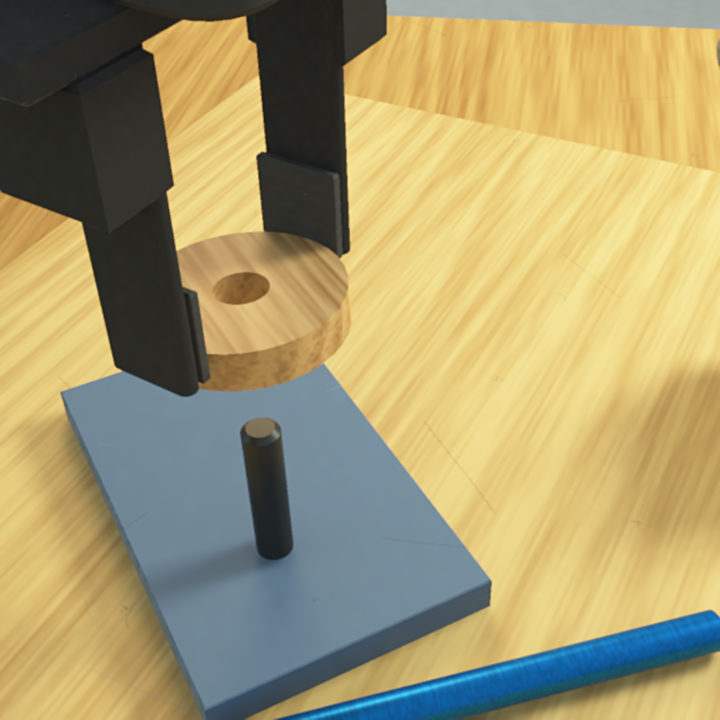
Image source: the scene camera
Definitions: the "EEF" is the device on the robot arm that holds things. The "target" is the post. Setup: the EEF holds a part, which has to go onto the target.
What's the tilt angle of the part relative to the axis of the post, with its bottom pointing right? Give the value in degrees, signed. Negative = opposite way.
+1
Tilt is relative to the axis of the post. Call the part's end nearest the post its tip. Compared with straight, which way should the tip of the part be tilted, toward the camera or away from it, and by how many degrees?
Away from the camera, 2°
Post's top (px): [260, 427]
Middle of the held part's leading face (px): [246, 325]
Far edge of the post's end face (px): [258, 417]
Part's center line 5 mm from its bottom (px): [243, 303]
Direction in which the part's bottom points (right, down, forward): [0.06, 0.79, 0.62]
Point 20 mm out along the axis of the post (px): [250, 353]
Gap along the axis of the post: 26.9 mm
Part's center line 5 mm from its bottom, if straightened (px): [244, 304]
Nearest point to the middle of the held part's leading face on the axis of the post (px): [247, 325]
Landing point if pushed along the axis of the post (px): [259, 427]
